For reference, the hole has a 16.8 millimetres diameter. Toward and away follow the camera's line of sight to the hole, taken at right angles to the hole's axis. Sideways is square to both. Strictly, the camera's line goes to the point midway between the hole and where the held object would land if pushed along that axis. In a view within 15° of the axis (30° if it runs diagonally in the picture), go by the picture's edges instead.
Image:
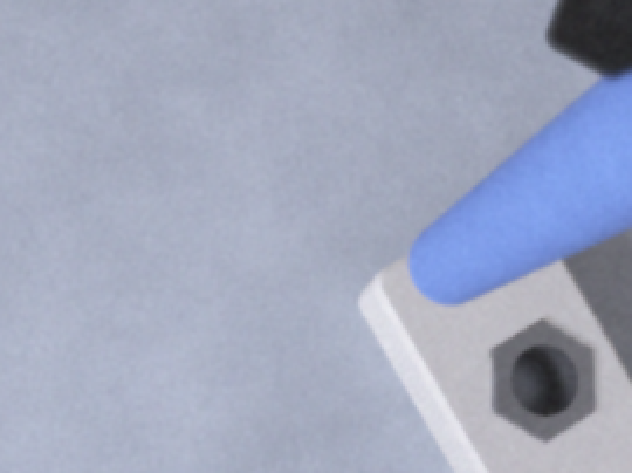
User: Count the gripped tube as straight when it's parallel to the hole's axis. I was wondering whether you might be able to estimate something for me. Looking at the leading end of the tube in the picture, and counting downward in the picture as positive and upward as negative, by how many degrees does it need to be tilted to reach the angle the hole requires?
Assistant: +3.0°

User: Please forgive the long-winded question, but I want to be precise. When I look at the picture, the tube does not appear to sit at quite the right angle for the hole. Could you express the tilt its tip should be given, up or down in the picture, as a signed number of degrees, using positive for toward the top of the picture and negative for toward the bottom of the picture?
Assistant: -3.0°

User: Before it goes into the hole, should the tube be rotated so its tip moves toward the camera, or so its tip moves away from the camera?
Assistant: It should be rotated so its tip moves toward the camera.

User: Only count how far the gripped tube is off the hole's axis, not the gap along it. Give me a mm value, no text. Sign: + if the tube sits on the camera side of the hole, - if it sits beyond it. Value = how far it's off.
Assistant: 21.9

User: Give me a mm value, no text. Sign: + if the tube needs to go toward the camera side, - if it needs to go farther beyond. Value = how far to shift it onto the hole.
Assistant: -21.9

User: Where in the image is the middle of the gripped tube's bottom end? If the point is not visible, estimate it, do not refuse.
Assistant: (449, 263)

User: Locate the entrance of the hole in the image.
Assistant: (545, 380)

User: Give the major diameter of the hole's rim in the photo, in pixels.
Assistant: 72 px

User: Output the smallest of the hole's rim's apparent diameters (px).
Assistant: 67 px

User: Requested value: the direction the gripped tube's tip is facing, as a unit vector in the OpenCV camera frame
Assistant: [-0.20, 0.09, 0.97]

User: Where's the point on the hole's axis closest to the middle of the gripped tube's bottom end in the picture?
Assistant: (617, 357)

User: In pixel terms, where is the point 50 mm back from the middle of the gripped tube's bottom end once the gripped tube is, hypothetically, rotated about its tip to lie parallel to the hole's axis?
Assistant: (538, 187)
